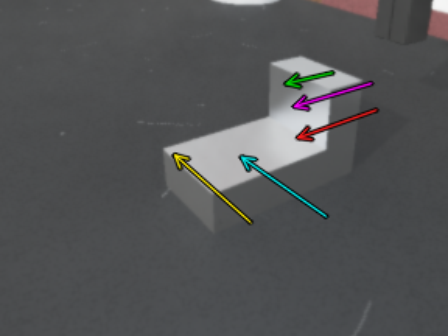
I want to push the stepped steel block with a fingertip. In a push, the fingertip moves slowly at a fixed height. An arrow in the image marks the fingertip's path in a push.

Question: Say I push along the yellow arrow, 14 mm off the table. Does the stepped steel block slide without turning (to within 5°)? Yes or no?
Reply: No
